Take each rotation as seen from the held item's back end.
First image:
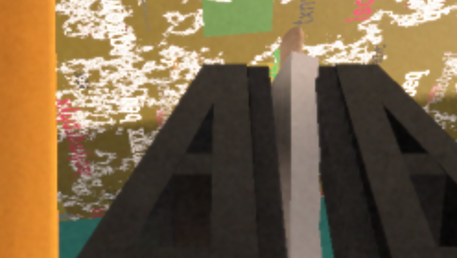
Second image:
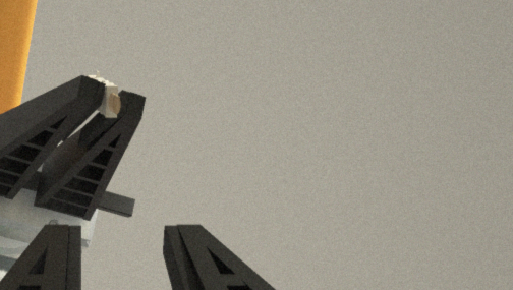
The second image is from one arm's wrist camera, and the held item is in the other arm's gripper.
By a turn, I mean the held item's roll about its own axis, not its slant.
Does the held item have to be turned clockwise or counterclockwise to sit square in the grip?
Counterclockwise
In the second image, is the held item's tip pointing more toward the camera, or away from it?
Toward
